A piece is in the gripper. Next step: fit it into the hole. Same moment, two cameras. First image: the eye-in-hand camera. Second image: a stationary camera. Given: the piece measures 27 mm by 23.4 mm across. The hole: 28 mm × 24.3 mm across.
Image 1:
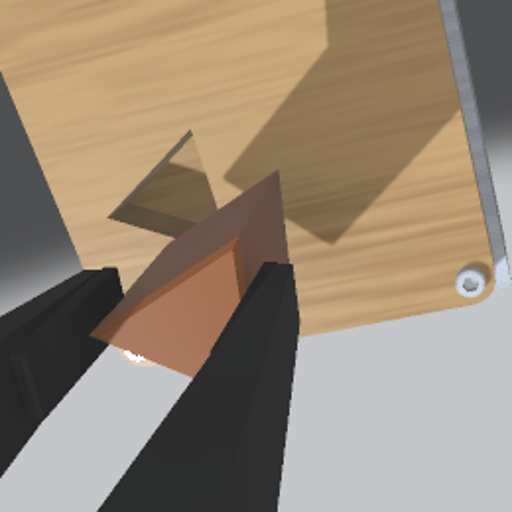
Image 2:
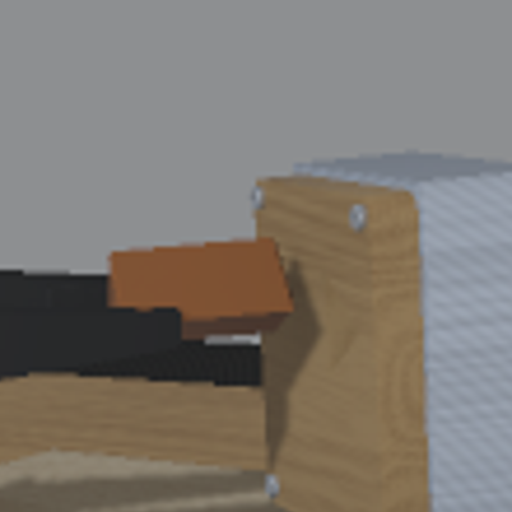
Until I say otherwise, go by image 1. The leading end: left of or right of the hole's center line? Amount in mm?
17.2 mm right
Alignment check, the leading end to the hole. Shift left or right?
Left
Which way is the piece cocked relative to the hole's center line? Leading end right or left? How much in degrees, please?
6° left
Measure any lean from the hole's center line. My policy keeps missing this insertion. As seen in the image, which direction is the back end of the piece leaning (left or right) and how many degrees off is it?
Right, 6 degrees
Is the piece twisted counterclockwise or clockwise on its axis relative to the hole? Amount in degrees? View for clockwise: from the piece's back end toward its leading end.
10° clockwise
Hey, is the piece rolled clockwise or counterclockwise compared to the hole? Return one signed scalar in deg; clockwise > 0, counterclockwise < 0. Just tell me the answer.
10
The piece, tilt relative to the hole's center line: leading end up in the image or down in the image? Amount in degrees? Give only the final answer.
1° down
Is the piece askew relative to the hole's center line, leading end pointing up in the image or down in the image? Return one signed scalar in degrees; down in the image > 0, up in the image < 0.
1
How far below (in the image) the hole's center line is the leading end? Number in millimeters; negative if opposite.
4.3
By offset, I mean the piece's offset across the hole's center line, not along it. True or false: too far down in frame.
True
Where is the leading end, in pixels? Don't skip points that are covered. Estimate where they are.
(247, 236)
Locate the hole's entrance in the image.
(177, 202)
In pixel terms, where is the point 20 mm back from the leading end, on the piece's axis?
(229, 270)
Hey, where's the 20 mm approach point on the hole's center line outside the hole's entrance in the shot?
(138, 232)
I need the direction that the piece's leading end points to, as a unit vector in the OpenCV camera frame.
[-0.04, -0.35, 0.94]
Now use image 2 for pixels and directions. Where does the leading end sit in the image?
(283, 293)
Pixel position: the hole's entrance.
(337, 326)
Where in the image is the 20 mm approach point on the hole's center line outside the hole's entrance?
(264, 334)
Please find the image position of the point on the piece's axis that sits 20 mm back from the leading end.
(208, 299)
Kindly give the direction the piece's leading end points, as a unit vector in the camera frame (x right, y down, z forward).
[1.00, -0.09, 0.01]
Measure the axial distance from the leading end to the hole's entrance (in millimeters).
8.9
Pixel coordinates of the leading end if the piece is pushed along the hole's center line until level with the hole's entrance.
(314, 289)
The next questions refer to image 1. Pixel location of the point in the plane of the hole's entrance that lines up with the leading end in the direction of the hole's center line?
(259, 223)
